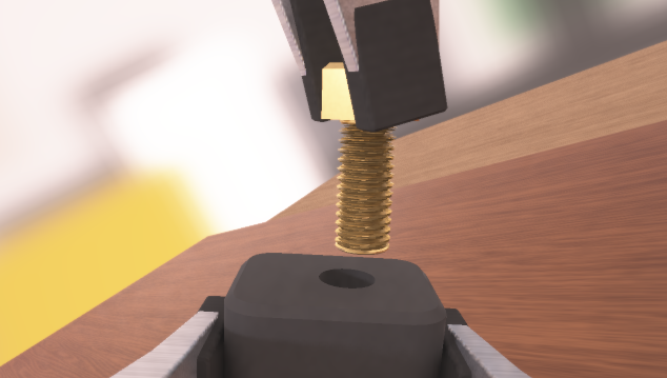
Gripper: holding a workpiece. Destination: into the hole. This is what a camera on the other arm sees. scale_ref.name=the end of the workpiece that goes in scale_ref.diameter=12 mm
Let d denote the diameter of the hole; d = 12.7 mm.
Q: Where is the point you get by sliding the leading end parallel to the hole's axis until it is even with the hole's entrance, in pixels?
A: [359, 282]
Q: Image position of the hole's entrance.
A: [347, 278]
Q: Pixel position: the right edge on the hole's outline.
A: [375, 280]
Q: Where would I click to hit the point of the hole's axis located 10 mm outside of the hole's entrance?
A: [350, 235]
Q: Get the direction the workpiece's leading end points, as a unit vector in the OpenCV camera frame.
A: [-0.02, 0.97, 0.26]
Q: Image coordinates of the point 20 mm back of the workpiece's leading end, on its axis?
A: [366, 153]
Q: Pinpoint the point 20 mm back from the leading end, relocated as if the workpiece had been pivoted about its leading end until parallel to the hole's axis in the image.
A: [368, 153]
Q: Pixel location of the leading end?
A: [362, 247]
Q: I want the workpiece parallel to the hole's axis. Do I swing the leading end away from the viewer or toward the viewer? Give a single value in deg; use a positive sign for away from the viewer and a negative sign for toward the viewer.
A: -1
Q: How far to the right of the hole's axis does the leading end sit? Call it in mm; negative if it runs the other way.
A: +2.8
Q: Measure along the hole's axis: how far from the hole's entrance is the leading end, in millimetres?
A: 8.2 mm
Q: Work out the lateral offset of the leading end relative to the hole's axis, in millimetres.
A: 3.8 mm
